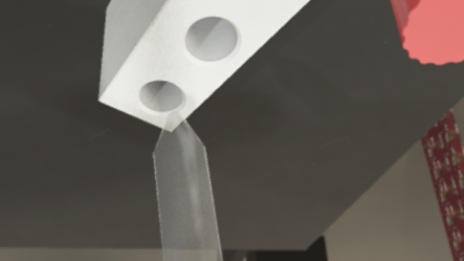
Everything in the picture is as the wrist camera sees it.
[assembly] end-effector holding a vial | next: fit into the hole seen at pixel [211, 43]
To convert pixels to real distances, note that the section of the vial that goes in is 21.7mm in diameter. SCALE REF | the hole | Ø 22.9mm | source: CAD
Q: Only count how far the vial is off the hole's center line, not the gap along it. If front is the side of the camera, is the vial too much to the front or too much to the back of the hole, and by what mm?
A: Too much to the back, 11.2 mm.
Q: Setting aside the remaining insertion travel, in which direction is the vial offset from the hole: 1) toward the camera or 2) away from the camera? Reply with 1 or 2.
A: 2
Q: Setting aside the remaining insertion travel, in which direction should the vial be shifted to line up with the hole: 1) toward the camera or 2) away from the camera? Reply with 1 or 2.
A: 1
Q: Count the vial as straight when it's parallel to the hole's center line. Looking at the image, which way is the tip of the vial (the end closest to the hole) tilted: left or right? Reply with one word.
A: left
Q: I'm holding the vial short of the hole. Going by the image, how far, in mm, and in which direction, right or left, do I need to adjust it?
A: 16.6 mm, right
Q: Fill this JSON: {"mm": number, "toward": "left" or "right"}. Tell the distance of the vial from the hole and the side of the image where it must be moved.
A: {"mm": 16.6, "toward": "right"}
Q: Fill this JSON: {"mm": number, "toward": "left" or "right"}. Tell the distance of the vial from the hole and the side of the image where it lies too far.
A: {"mm": 16.6, "toward": "left"}
